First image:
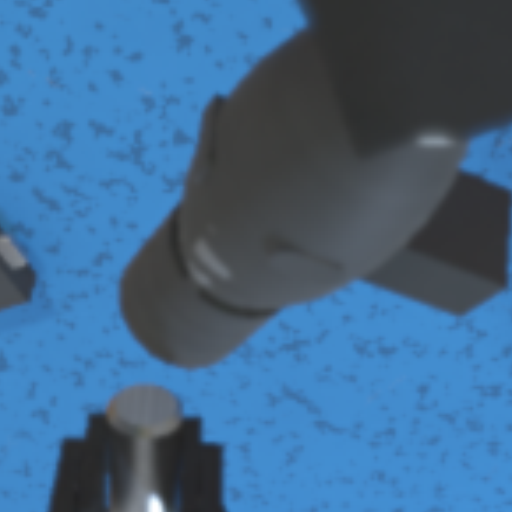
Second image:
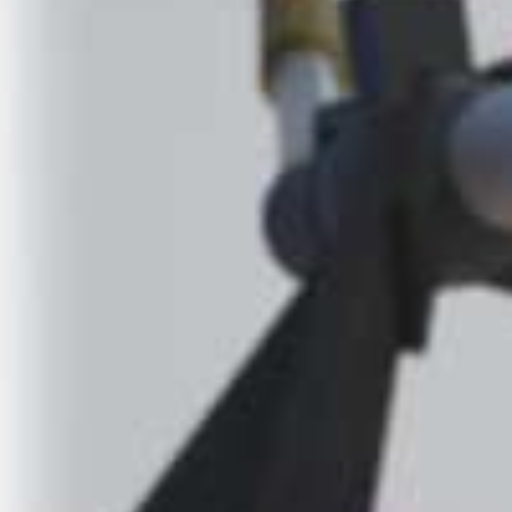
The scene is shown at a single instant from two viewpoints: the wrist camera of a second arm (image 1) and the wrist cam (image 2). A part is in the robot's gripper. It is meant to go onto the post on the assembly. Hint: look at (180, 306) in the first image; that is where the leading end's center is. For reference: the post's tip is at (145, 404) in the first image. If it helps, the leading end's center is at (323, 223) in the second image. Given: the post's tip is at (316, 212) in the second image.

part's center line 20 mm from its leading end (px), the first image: (266, 220)
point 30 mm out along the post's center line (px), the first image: (146, 185)
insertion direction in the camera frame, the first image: [-0.02, 0.64, 0.77]
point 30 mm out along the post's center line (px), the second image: (325, 303)
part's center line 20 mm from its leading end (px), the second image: (398, 198)
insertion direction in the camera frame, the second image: [-0.20, -0.35, 0.92]
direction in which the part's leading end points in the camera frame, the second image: [-0.53, 0.10, 0.84]
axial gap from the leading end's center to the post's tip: 15.3 mm
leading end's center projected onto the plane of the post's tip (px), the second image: (318, 181)
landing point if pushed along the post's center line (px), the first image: (177, 408)
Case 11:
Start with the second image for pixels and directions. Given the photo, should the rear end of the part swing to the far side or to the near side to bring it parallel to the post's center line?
far side
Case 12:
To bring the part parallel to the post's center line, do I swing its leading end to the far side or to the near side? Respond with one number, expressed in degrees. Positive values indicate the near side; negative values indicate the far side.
25
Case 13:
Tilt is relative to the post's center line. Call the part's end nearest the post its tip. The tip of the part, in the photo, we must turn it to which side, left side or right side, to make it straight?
right
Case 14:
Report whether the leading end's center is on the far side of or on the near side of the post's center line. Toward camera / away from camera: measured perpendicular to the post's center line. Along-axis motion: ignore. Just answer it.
near side
